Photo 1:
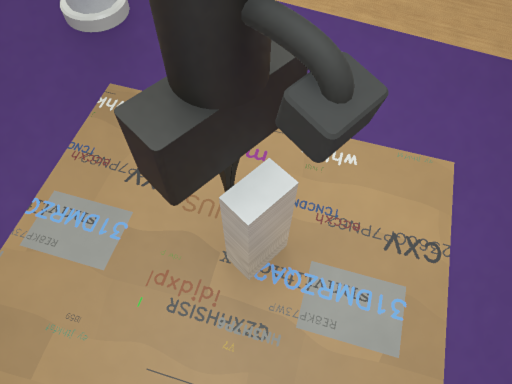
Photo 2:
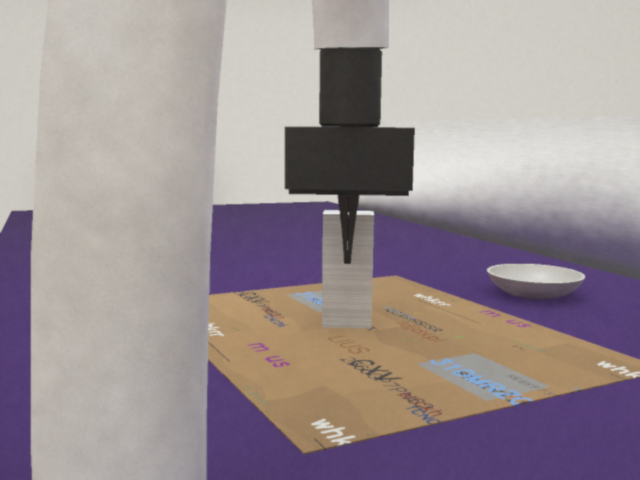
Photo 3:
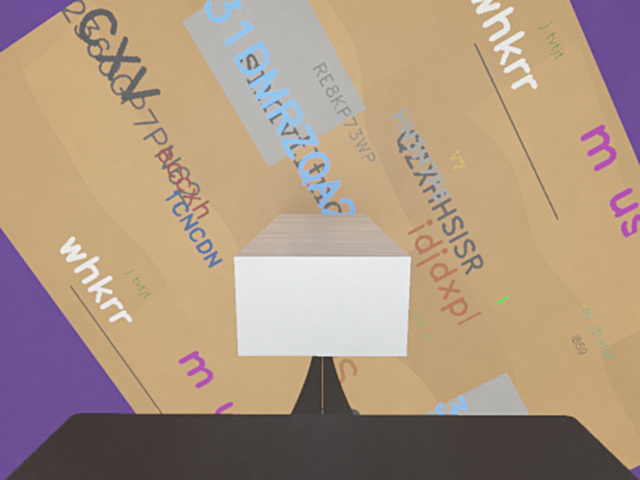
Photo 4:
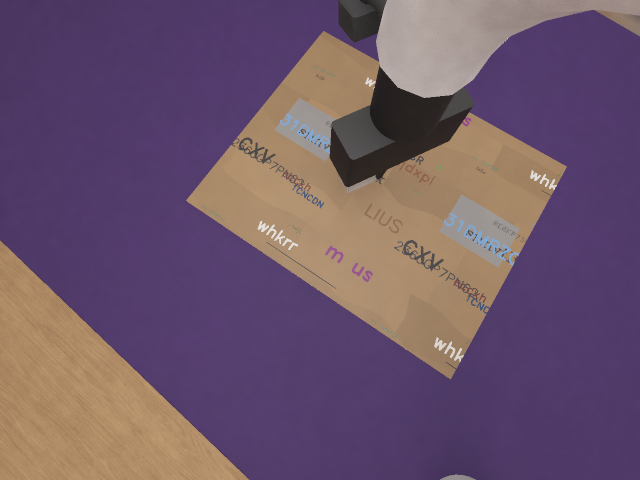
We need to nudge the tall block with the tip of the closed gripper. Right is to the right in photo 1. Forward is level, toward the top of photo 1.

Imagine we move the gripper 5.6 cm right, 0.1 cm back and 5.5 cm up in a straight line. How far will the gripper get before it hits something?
About 3.3 cm
